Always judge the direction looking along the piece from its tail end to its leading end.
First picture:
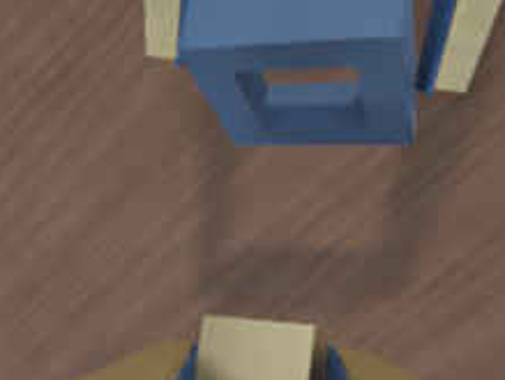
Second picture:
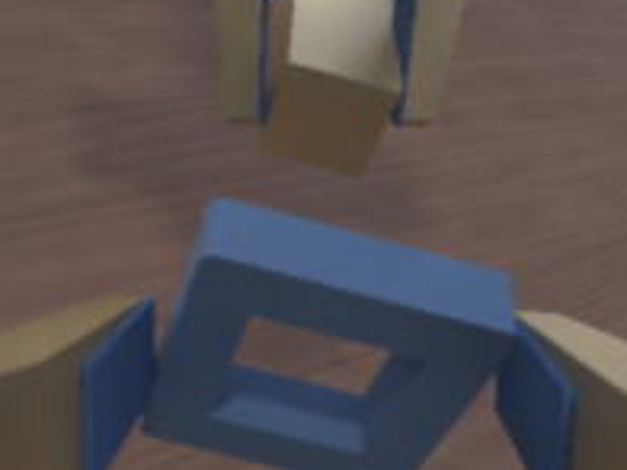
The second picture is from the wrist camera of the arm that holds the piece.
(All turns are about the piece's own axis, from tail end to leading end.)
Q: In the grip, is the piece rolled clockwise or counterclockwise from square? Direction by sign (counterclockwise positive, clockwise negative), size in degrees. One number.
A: -18
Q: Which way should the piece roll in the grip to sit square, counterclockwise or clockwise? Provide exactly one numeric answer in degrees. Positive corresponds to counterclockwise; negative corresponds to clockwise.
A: 18
